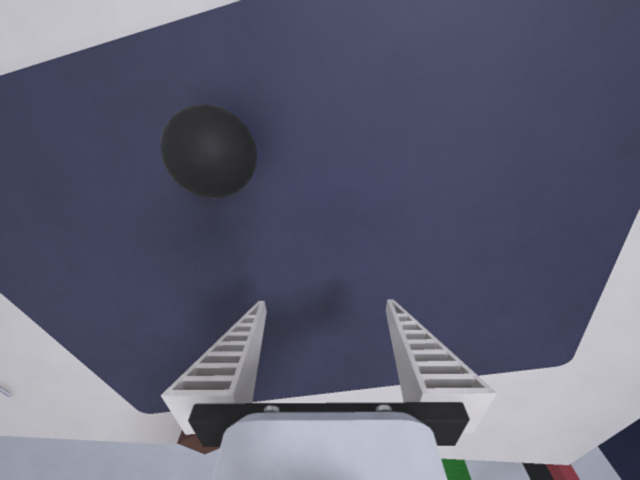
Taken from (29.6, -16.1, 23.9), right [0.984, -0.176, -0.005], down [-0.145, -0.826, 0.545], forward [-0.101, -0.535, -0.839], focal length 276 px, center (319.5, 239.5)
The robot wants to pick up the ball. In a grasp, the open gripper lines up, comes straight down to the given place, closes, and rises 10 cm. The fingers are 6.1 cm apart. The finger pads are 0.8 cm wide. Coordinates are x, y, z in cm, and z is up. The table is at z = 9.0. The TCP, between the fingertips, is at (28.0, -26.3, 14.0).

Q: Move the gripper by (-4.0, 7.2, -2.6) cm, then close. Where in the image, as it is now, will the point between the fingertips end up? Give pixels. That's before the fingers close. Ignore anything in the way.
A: (212, 164)

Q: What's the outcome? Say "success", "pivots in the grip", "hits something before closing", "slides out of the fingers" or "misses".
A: success
